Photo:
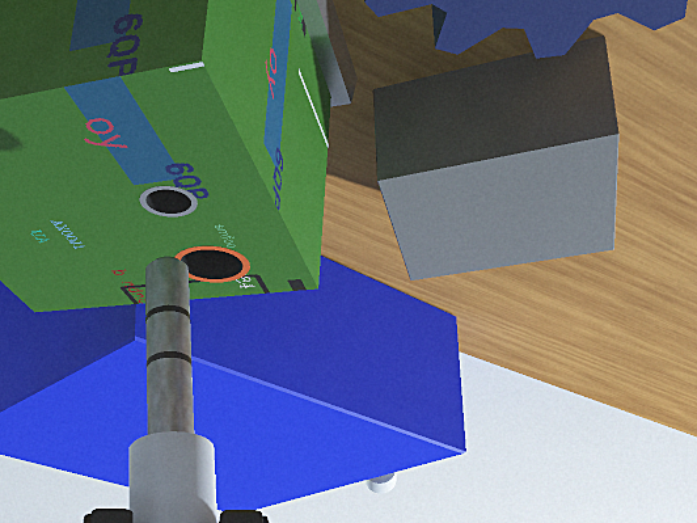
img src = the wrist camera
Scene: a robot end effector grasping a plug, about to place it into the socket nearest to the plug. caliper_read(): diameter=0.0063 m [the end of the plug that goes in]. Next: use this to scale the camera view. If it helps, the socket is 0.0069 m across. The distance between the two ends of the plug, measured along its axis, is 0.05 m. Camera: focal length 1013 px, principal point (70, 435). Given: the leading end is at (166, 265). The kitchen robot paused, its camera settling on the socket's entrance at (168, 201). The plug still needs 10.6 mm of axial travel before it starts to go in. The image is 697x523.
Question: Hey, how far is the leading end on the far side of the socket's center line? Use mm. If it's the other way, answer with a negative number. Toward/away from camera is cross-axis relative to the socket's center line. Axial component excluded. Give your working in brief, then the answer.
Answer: Leading end at (166, 265), socket at (168, 201)
Gap along the axis ≈ 10.6 mm
Pushed straight in, it lands at (173, 202)
Its miss has a component of 0.3 px further from the camera
Scale that way ≈ 3.48 px/mm
Offset = 0.3 / 3.48 = 0.1 mm
Final answer: 0.1
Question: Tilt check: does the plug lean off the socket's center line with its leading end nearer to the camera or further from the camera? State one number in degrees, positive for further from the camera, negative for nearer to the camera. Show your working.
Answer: If it were straight, the plug would be seen about 63° from end-on
It's seen about 55° from end-on
Its tail end leans 63 - 55 = 8° nearer to the camera, so its leading end points further from the camera
Final answer: 8
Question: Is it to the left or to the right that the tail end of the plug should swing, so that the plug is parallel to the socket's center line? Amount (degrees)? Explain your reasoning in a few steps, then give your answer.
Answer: Leading end at (166, 265)
30 mm back along its center line: (171, 449)
If it were straight, that would be at (144, 458)
The difference has a component of 25.6 px to the right
At about 7.31 px/mm, that's 25.6 / 7.31 = 3.5 mm
Its tail end leans asin(3.5 / 30) = 7° that way, so its leading end points to the left
Final answer: left, 7°
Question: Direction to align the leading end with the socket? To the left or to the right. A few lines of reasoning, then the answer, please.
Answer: Leading end at (166, 265), socket at (168, 201)
Gap along the axis ≈ 10.6 mm
Pushed straight in, it lands at (173, 202)
Its miss has a component of 5.3 px to the right
Scale that way ≈ 6.64 px/mm
Offset = 5.3 / 6.64 = 0.8 mm
Final answer: left
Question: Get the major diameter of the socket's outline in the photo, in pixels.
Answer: 46 px
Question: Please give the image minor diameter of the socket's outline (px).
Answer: 24 px
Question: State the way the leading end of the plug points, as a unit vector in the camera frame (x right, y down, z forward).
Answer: [0.02, -0.90, 0.43]
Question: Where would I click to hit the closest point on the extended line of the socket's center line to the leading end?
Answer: (161, 264)
